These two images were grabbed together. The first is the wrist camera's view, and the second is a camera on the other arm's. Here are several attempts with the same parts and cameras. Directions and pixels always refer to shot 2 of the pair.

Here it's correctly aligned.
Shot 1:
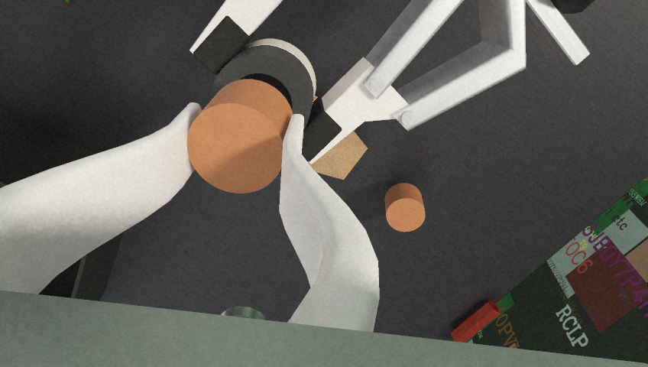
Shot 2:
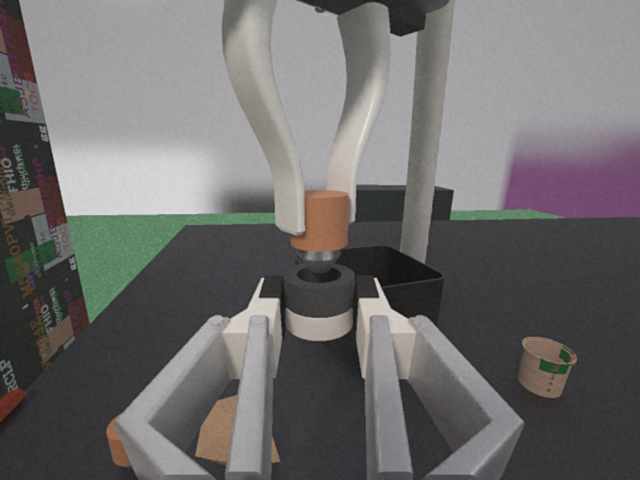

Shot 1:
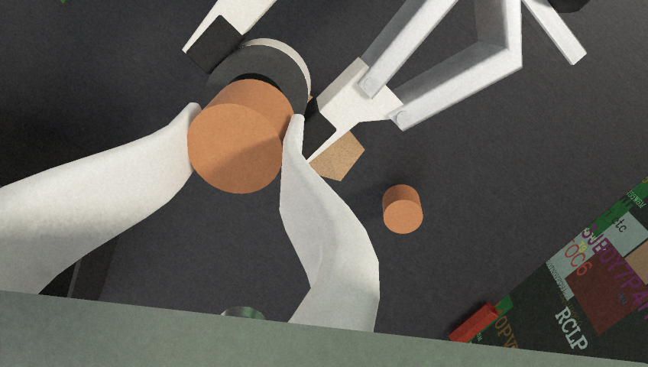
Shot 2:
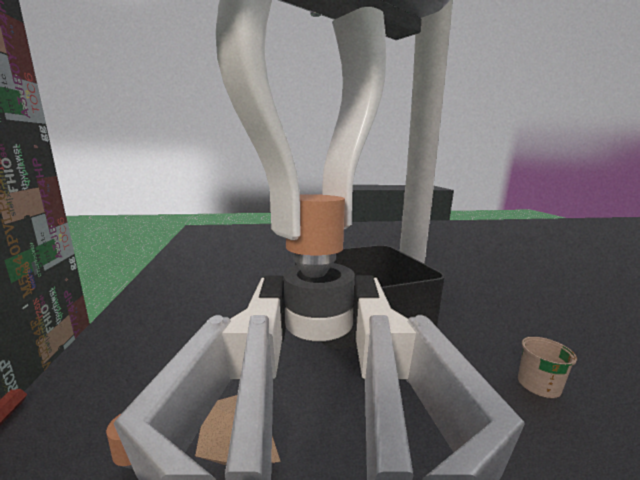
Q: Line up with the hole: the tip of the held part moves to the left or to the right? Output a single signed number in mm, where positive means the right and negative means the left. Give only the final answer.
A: 2.1

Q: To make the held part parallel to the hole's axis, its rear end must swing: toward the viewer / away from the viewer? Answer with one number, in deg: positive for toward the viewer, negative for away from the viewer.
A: 2

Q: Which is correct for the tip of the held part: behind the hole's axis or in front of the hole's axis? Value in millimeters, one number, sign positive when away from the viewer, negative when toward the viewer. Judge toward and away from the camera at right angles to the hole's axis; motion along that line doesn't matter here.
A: -1.5

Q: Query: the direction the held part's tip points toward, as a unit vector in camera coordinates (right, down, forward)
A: [-0.02, 0.96, 0.26]

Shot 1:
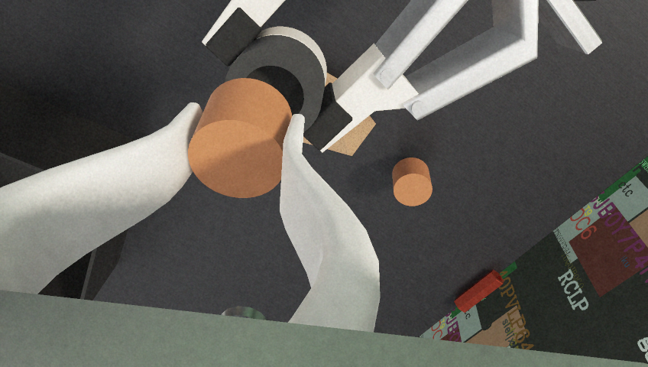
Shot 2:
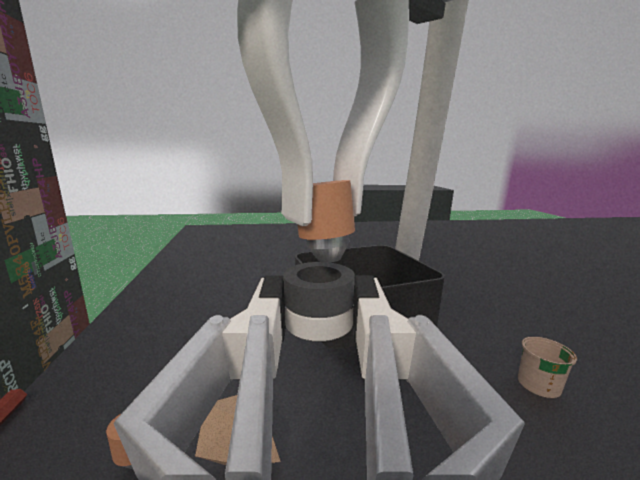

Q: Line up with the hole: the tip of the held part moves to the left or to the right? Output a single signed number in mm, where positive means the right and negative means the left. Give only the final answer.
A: -4.6

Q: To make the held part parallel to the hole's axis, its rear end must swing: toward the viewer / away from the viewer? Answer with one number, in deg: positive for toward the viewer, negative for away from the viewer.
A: 3

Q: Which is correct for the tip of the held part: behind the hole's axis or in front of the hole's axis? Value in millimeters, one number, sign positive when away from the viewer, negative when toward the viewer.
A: 1.2

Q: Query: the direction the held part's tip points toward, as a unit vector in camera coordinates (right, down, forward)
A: [0.11, 0.97, 0.23]

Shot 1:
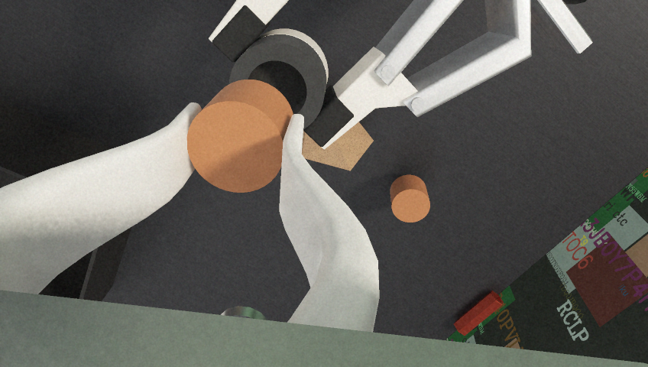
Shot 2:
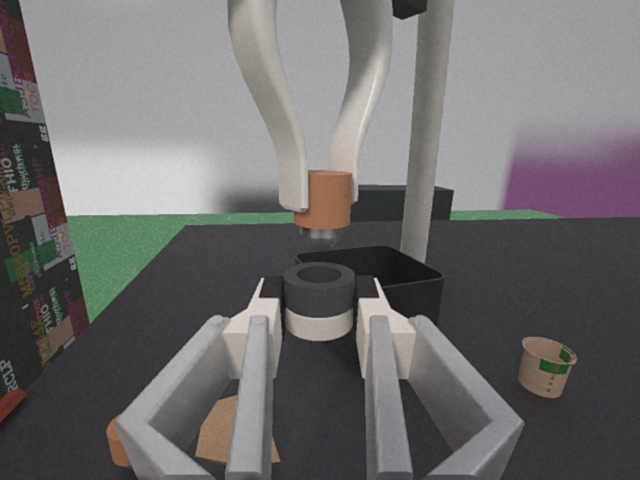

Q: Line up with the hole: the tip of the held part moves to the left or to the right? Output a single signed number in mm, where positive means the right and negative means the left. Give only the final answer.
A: -0.8

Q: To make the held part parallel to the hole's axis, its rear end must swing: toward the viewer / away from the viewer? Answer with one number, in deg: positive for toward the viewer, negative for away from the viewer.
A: -1

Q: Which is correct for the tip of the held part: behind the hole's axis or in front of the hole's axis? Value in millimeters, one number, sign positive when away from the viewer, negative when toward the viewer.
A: 4.3

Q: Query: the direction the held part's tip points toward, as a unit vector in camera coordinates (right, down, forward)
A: [-0.02, 0.95, 0.31]

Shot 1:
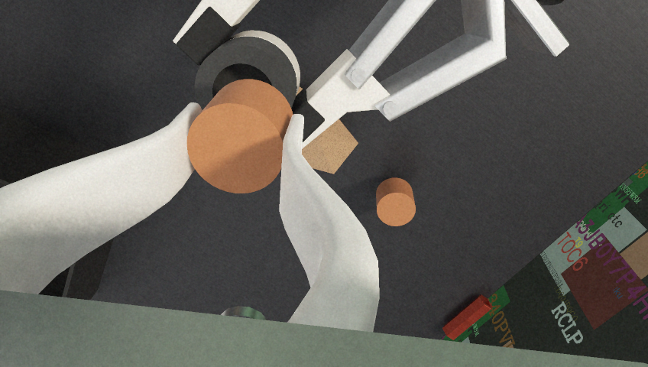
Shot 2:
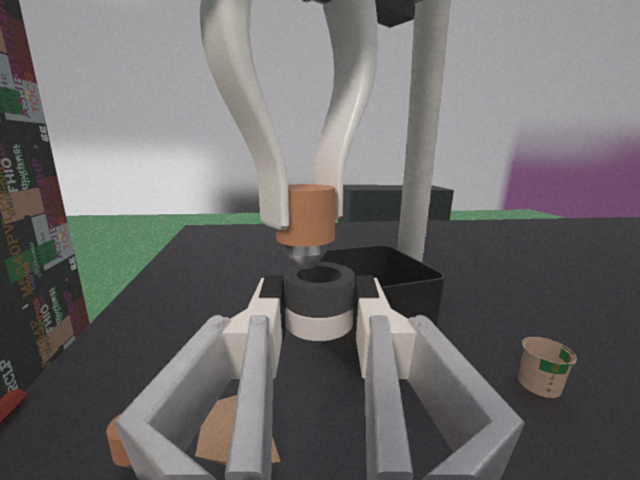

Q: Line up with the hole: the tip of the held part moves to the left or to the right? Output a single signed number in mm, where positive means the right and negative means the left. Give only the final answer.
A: 5.7

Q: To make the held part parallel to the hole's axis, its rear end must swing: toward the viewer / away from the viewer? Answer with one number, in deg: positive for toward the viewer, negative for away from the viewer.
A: 0

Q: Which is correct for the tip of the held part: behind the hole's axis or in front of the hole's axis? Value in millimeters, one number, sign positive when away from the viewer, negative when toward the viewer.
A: -2.5

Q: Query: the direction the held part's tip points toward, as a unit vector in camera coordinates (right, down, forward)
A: [0.00, 0.96, 0.29]

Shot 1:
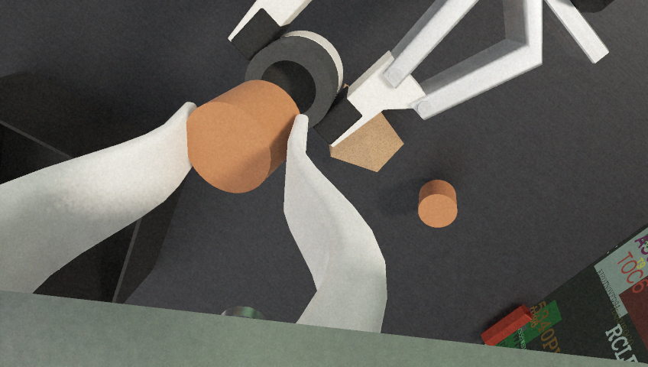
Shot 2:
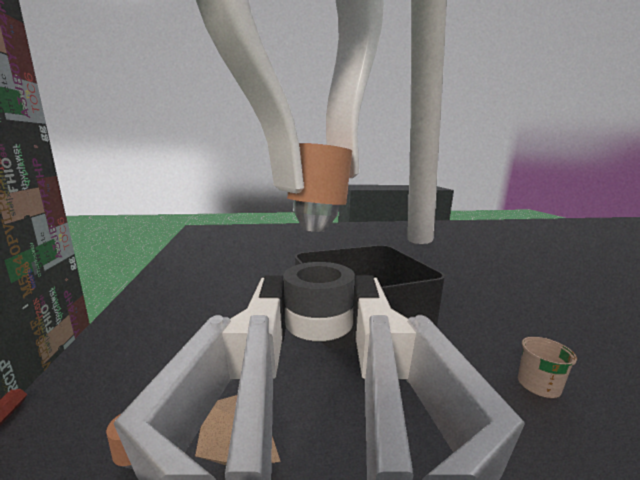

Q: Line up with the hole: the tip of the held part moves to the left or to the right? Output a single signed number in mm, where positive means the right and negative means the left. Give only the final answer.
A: 2.2

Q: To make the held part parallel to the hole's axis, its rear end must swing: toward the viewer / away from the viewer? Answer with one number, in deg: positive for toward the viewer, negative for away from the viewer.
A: 5

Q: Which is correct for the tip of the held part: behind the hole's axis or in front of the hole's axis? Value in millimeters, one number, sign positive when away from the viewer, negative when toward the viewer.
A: -1.9

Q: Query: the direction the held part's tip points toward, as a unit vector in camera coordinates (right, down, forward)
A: [-0.10, 0.98, 0.20]
